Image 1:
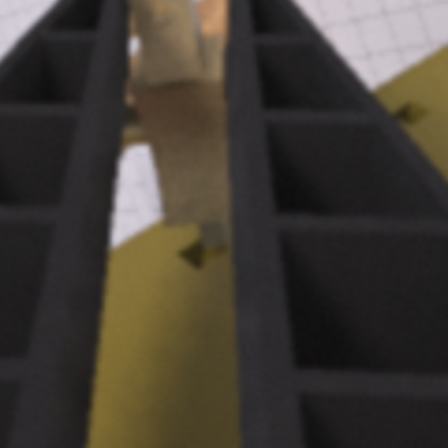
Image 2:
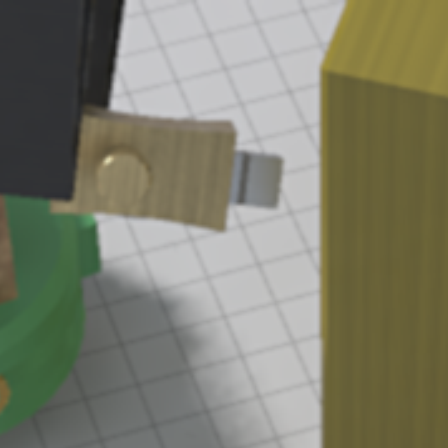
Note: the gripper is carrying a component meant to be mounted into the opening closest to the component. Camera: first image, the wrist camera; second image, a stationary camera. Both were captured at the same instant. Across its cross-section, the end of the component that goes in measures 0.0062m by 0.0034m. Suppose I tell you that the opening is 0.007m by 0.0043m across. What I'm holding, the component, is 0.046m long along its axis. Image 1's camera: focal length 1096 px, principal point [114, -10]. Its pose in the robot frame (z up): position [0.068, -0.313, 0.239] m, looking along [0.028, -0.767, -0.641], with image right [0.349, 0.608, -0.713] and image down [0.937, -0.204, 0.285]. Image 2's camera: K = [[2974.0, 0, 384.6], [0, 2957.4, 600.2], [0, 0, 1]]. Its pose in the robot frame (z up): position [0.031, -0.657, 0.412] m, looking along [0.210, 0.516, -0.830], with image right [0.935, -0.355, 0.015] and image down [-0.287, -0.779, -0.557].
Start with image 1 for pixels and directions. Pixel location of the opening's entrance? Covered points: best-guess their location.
[202, 251]
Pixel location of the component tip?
[215, 232]
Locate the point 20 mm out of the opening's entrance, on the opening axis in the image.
[219, 140]
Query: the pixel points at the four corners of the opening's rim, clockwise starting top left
[175, 253], [207, 233], [229, 248], [197, 269]
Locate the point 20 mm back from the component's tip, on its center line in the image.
[187, 109]
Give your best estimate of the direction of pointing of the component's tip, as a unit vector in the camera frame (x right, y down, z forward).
[0.22, 0.89, 0.40]
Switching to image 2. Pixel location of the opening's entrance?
[340, 246]
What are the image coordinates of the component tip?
[280, 182]
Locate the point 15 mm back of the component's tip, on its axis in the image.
[156, 167]
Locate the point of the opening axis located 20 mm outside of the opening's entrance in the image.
[182, 211]
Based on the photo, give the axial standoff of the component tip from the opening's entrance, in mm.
9
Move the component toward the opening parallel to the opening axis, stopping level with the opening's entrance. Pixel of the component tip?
[350, 197]
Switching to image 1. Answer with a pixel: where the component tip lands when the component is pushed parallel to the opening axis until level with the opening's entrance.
[207, 280]
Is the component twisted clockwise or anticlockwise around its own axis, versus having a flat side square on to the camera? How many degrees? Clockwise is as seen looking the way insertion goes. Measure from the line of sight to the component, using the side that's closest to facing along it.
Unclear from this view: somewhere between 19° clockwise and 12° anticlockwise. I'd look again from closer, or from another side.
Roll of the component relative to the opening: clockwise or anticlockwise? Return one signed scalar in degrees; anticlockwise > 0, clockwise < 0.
42
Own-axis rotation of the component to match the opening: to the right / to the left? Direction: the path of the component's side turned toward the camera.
left
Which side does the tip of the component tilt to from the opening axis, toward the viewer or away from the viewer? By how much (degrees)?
1° toward
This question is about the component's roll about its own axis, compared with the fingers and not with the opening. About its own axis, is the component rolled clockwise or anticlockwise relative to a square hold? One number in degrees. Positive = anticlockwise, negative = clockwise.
0
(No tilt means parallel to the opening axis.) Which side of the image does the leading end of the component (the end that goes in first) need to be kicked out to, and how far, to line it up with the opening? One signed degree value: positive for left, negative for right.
18°
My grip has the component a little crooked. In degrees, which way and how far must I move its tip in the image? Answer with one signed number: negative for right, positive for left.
18°
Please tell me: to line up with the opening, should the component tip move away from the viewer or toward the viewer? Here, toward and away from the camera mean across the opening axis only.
away
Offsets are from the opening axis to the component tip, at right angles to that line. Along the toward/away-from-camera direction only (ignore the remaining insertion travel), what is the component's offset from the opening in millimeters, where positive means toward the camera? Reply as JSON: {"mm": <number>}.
{"mm": 6}
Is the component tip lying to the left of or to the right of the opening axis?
right
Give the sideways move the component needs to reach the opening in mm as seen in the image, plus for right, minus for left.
-1 mm
